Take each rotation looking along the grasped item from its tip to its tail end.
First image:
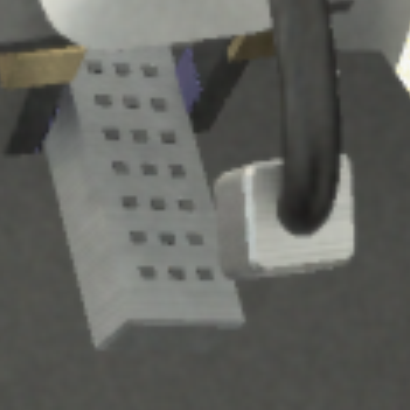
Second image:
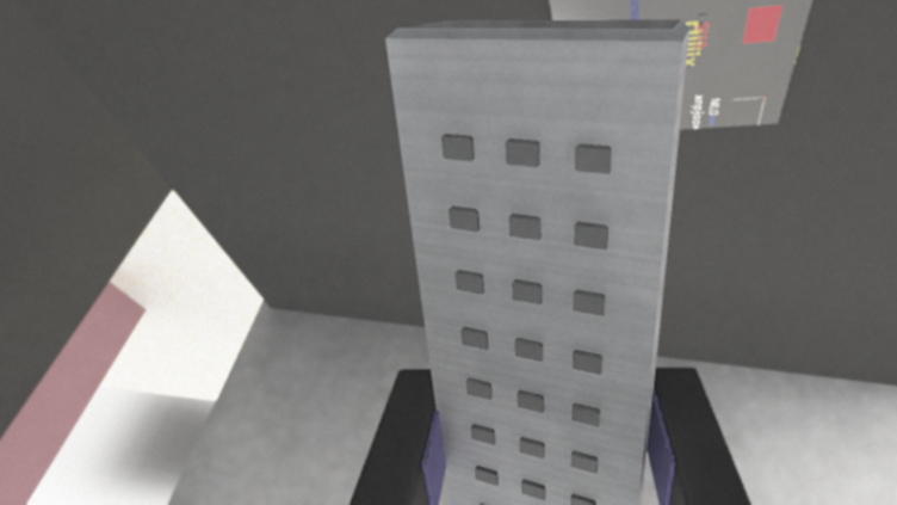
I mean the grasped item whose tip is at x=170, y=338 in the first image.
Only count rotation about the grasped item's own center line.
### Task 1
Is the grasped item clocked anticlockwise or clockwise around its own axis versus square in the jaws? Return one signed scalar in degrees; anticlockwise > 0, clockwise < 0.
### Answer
-18
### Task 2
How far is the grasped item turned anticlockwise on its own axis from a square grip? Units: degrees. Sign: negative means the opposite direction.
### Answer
-18
